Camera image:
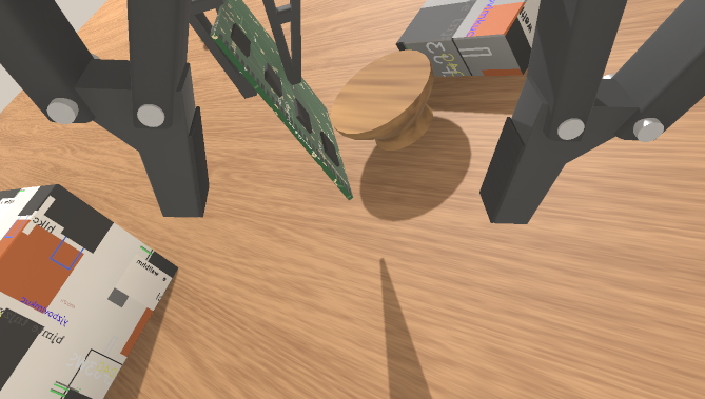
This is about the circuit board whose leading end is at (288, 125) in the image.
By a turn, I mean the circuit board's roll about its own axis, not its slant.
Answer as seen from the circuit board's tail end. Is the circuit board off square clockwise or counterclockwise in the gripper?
clockwise

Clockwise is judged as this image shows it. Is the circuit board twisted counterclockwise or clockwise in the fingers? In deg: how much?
counterclockwise, 21°

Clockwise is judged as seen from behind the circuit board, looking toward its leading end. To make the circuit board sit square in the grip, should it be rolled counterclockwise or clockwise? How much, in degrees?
counterclockwise, 21°
